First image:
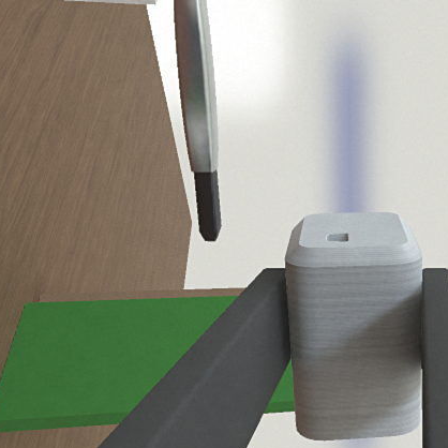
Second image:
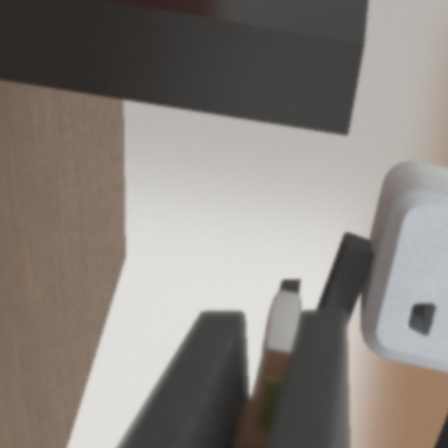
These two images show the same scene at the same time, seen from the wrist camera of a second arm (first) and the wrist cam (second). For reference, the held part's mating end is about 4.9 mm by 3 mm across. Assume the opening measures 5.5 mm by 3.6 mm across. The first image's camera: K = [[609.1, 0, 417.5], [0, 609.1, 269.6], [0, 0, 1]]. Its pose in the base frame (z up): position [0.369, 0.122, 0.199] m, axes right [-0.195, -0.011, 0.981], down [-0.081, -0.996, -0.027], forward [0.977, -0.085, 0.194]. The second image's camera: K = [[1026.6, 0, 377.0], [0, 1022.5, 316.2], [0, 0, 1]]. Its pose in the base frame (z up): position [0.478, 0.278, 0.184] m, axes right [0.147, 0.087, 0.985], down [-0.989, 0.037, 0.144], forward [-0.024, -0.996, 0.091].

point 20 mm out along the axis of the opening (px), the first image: (333, 117)
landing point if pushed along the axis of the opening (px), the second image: (289, 288)
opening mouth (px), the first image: (337, 237)
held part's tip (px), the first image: (211, 239)
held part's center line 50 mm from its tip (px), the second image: (268, 405)
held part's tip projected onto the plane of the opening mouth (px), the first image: (211, 240)
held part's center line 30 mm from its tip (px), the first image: (194, 48)
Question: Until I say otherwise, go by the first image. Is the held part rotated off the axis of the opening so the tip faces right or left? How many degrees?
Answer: left, 1.1 degrees
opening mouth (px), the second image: (421, 318)
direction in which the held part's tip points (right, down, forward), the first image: [-0.03, 0.95, 0.32]
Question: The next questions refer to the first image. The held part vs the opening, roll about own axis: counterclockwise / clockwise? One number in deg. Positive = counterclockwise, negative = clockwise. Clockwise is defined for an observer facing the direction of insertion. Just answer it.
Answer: 1.1
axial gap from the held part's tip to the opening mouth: 0.2 mm
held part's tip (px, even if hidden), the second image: (289, 289)
